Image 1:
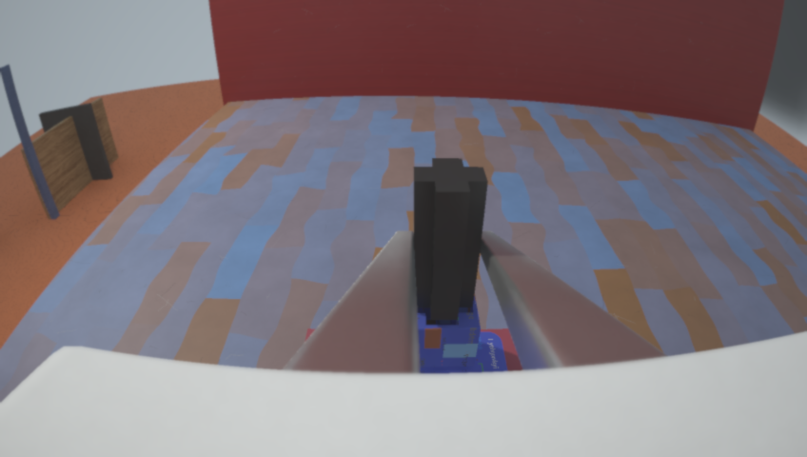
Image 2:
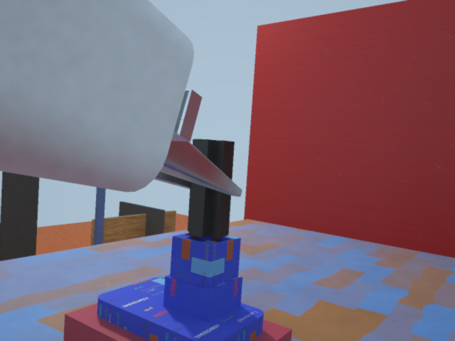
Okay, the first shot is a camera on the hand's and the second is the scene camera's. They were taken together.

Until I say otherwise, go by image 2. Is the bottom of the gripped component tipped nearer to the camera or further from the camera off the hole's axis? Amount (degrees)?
0 degrees
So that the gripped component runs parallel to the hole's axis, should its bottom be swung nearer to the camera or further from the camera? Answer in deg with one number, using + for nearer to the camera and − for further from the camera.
0
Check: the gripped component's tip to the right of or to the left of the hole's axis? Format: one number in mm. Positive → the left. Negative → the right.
0
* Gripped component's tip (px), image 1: (442, 298)
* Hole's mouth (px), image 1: (440, 301)
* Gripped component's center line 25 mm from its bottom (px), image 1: (445, 249)
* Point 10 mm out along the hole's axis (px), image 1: (441, 283)
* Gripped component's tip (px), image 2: (207, 233)
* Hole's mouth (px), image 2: (207, 236)
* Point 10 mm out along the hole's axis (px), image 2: (208, 220)
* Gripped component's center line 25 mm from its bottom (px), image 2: (210, 191)
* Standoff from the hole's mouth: 2 mm
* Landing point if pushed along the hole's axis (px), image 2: (207, 237)
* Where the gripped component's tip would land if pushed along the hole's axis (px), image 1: (442, 302)
